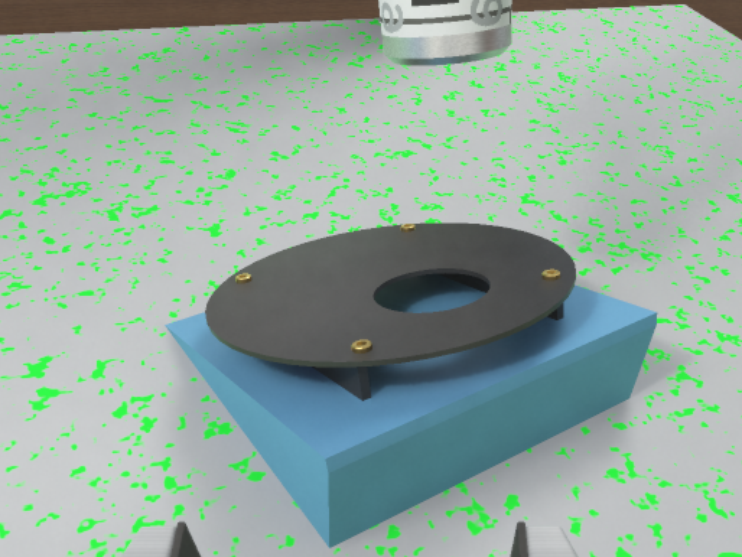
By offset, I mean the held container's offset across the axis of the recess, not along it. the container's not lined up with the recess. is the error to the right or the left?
to the right

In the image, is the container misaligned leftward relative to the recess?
No

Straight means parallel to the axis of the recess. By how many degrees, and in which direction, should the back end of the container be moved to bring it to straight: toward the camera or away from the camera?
2°, away from the camera

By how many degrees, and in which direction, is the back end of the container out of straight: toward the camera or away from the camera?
2°, toward the camera

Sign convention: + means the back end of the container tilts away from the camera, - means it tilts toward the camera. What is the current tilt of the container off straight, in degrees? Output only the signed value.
-2

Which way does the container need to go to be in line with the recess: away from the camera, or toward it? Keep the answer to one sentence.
It needs to go away from the camera.
